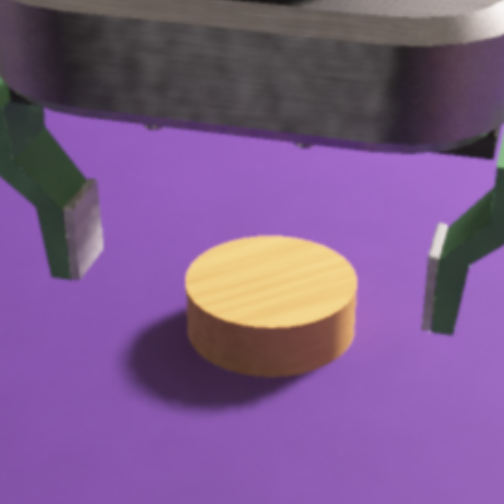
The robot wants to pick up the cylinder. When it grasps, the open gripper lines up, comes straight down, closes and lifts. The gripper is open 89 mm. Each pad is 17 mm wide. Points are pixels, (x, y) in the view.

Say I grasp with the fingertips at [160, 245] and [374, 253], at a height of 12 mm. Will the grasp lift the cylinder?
No
